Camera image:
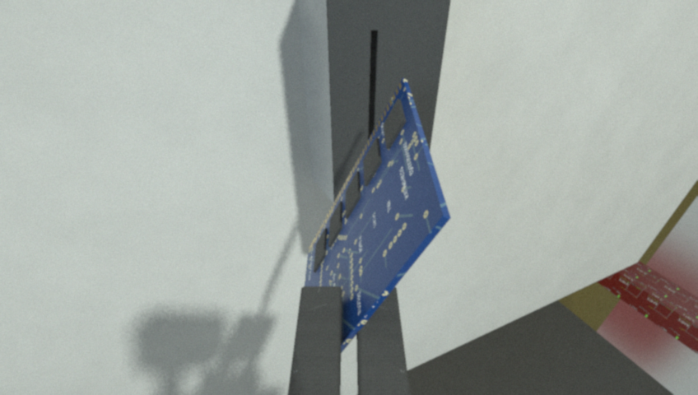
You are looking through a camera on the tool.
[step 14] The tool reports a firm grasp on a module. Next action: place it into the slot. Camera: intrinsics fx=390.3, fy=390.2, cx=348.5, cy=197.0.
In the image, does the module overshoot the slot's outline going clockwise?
Yes.

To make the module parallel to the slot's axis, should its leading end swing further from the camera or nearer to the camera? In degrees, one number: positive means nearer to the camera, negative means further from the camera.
0

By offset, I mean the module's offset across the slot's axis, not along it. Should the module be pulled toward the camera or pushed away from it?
pulled

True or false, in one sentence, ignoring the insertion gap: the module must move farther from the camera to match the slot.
False, it must not move farther from the camera.

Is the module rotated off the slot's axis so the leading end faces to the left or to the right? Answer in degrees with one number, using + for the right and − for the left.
-2

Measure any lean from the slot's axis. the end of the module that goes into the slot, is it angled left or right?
left

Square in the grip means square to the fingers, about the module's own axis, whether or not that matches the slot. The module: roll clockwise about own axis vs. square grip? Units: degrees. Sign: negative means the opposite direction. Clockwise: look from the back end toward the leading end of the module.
24

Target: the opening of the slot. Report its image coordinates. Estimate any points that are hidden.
(370, 138)

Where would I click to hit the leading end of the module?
(350, 177)

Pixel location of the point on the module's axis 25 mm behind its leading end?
(350, 221)

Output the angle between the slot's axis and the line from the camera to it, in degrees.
29

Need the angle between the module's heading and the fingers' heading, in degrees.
2

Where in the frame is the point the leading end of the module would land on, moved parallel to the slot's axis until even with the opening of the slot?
(351, 149)

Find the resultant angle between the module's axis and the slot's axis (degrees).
2
